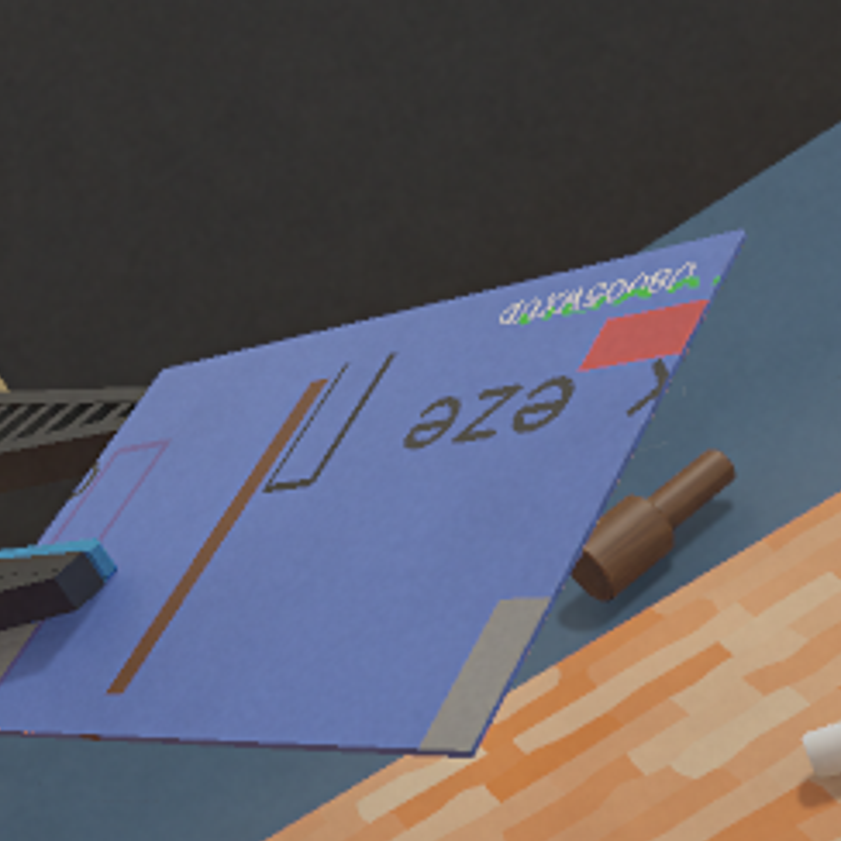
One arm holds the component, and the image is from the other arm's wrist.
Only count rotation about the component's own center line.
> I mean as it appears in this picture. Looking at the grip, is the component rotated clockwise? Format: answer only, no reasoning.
No

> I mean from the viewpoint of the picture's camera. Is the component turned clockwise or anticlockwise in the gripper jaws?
Anticlockwise
